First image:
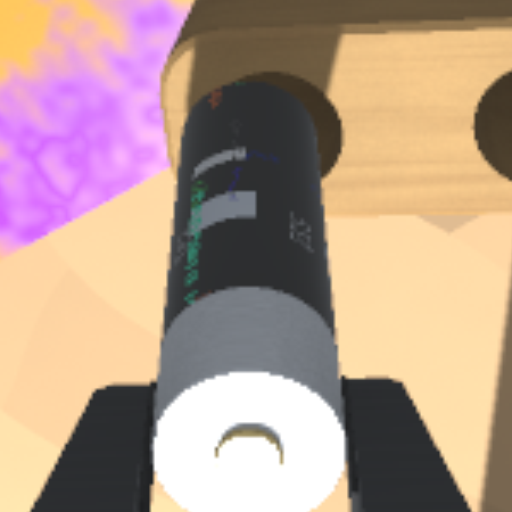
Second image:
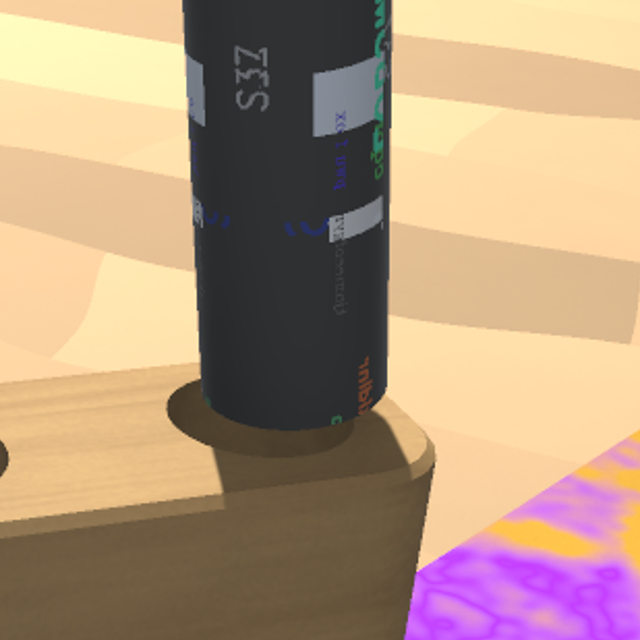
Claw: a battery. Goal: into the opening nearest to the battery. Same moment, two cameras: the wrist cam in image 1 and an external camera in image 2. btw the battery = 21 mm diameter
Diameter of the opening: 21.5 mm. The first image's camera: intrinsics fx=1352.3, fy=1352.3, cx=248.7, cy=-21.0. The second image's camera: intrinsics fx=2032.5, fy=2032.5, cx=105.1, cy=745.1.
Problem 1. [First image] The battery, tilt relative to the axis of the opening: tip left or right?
Left
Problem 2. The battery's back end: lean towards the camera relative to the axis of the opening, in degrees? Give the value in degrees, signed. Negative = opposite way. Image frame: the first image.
+2
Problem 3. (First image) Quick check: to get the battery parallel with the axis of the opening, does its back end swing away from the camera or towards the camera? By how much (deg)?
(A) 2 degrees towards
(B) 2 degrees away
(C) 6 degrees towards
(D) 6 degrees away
B
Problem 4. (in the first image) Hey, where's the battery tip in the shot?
(248, 141)
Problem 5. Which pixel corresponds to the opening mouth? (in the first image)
(274, 133)
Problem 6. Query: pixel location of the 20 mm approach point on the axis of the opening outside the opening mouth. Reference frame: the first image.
(257, 199)
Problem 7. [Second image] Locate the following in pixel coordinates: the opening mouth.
(260, 414)
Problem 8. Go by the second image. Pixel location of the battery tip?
(293, 387)
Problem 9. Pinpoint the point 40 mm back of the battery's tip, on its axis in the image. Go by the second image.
(287, 33)
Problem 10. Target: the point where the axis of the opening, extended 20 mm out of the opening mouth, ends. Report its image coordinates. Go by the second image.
(280, 245)
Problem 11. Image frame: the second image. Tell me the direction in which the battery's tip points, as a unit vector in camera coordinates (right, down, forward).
[0.07, 0.79, 0.61]
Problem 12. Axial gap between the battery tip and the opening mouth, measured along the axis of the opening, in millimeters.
3 mm
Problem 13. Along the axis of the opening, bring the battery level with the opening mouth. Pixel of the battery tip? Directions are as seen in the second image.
(290, 412)
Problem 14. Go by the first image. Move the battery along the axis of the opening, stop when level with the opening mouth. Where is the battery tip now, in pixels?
(251, 131)
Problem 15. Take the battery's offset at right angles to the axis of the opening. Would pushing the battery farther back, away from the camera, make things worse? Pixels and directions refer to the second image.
Yes
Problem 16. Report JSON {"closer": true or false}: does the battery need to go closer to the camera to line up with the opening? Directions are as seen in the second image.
{"closer": true}
